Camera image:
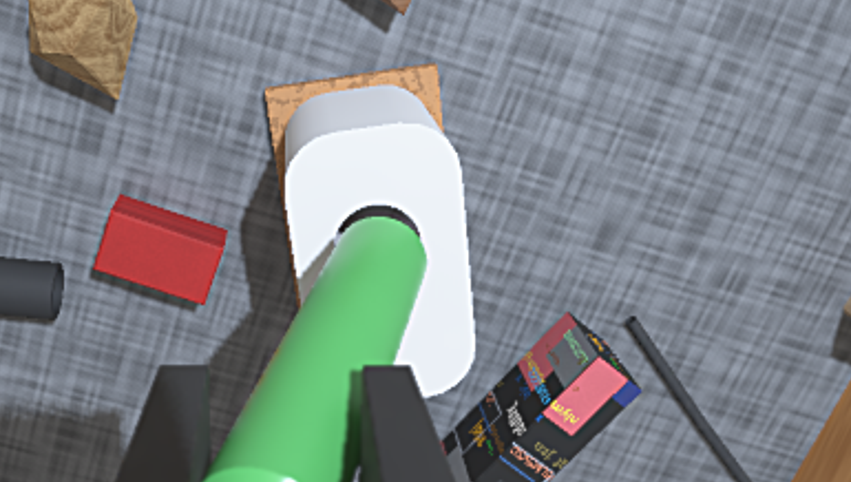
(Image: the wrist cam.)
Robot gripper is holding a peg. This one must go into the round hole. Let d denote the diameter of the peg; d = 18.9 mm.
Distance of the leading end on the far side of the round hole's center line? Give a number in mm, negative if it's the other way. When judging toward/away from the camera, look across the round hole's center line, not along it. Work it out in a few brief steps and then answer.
Leading end at [382, 256], round hole at [377, 246]
Gap along the axis ≈ 11.8 mm
Pushed straight in, it lands at [377, 237]
Its miss has a component of 8.6 px closer to the camera
Scale that way ≈ 4.37 px/mm
Offset = 8.6 / 4.37 = 2.0 mm
Final answer: -2.0

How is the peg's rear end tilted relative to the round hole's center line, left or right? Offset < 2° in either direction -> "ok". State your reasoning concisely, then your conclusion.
Leading end at [382, 256]
50 mm back along its center line: [326, 380]
If it were straight, that would be at [411, 361]
The difference has a component of 88.2 px left
At about 6.28 px/mm, that's 88.2 / 6.28 = 14.0 mm
Its rear end leans asin(14.0 / 50) = 16° that way, so its leading end points right
Final answer: left
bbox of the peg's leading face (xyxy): [347, 222, 418, 288]
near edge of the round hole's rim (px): [366, 206]
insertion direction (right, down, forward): [0.00, -0.37, 0.93]
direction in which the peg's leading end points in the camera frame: [0.27, -0.44, 0.86]
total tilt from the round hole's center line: 16°
